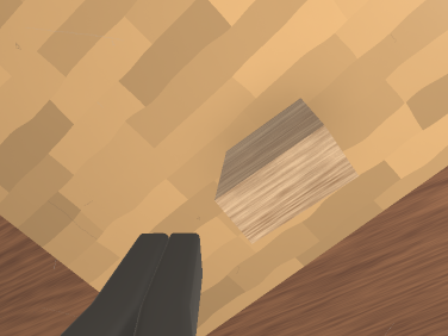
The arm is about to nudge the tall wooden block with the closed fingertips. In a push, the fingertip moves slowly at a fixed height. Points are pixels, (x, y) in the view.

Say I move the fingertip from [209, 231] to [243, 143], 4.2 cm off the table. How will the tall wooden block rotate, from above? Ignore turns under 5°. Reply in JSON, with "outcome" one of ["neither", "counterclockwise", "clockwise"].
{"outcome": "clockwise"}
